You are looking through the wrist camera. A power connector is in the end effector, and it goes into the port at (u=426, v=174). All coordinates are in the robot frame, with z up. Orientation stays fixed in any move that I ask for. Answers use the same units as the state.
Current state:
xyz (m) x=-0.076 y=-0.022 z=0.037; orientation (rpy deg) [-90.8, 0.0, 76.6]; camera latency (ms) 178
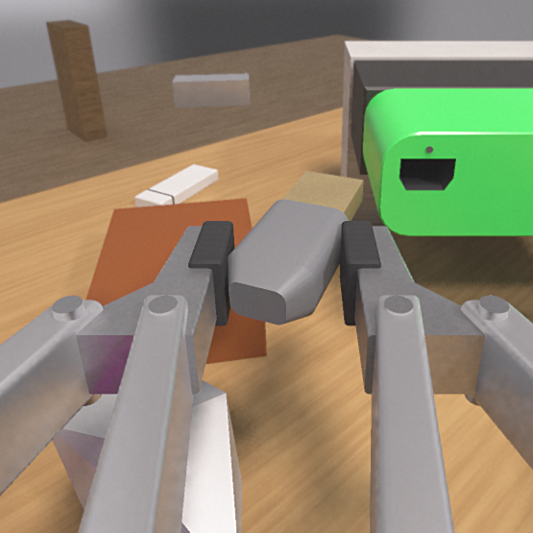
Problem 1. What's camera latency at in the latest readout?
178 ms
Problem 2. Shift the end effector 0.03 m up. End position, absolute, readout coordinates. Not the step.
x=-0.076 y=-0.022 z=0.067
